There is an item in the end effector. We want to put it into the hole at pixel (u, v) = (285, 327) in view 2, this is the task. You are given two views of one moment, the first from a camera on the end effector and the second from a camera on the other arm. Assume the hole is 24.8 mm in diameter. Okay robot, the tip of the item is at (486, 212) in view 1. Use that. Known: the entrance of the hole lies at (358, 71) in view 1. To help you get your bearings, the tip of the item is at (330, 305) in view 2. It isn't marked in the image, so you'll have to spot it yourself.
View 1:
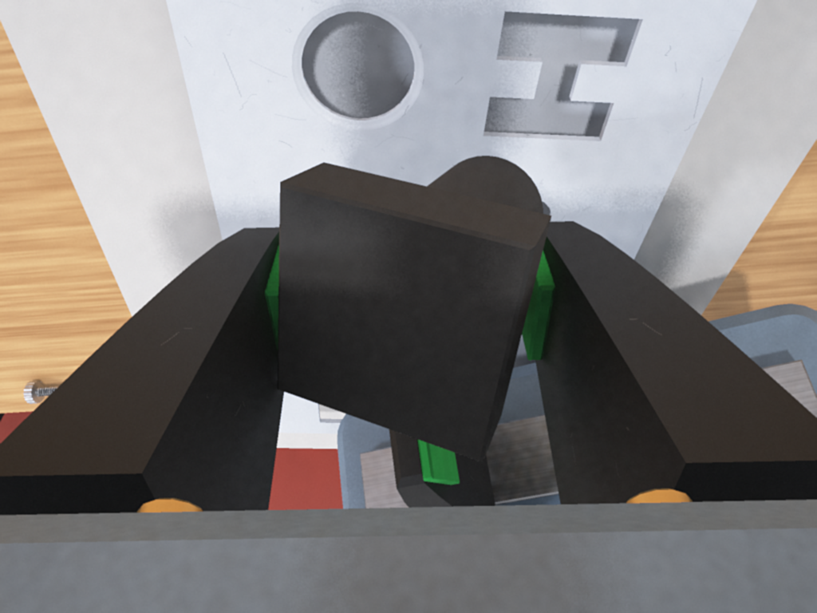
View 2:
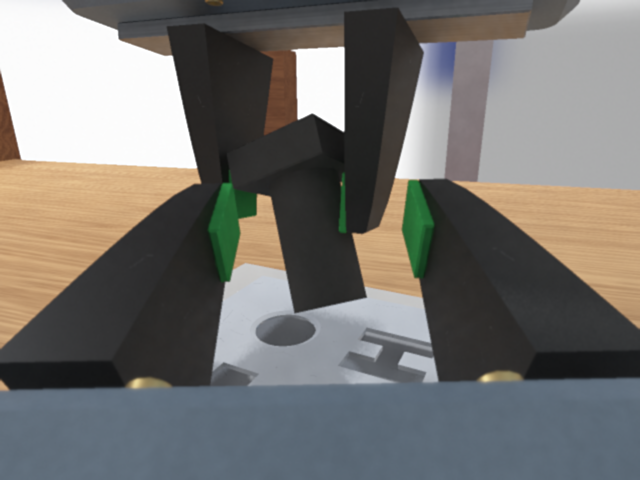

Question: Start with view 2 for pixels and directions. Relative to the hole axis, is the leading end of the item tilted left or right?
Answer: right

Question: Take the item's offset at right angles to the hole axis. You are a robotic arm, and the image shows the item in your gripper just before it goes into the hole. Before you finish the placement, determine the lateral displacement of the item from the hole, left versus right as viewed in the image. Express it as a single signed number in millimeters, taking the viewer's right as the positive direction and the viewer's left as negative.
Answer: +16.5 mm

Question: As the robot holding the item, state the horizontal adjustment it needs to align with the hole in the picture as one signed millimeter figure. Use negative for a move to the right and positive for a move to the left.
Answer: +16.5 mm

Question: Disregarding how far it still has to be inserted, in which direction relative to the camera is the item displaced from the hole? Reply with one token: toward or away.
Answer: toward

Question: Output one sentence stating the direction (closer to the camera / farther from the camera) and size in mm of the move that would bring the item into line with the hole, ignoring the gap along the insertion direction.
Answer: Move it 29.3 mm farther from the camera.

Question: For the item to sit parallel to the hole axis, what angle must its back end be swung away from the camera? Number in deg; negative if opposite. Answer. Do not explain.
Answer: -28

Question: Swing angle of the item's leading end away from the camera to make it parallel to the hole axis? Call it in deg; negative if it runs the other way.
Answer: 28
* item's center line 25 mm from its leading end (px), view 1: (452, 252)
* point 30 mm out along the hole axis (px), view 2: (283, 259)
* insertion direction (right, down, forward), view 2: [0.01, 0.95, 0.32]
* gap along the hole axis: 24.8 mm
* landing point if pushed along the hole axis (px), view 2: (330, 370)
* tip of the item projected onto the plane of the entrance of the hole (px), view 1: (476, 147)

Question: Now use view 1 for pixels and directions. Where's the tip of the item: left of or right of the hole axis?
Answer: right

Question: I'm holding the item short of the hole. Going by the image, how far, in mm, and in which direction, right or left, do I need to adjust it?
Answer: 26.3 mm, left
